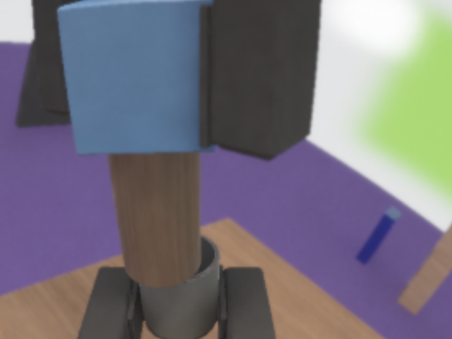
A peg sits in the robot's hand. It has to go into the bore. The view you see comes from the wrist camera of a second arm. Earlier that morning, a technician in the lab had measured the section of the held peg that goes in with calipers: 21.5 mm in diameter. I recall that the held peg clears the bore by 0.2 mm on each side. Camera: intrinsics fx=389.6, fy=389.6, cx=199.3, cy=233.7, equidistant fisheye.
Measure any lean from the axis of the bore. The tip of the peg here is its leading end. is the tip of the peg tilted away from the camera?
yes

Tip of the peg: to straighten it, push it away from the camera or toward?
Toward

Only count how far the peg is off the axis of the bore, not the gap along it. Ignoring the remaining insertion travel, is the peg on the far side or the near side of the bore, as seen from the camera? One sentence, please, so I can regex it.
It is on the near side.

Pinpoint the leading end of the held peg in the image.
(162, 259)

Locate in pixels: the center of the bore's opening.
(177, 253)

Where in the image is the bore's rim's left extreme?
(141, 255)

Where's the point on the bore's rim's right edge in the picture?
(214, 251)

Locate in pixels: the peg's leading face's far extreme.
(161, 236)

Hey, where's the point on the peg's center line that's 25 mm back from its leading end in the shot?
(156, 181)

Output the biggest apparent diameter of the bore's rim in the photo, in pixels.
74

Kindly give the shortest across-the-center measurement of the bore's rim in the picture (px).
45

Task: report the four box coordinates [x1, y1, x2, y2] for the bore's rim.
[141, 232, 214, 277]

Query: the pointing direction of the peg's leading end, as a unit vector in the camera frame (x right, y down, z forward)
[0.00, 0.79, 0.61]

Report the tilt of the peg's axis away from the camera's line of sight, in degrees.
49

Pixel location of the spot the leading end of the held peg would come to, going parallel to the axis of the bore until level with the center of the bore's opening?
(162, 267)

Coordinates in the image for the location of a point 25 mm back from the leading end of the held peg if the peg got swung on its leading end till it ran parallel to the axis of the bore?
(156, 179)

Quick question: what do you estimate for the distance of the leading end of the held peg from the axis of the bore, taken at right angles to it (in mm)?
7.8
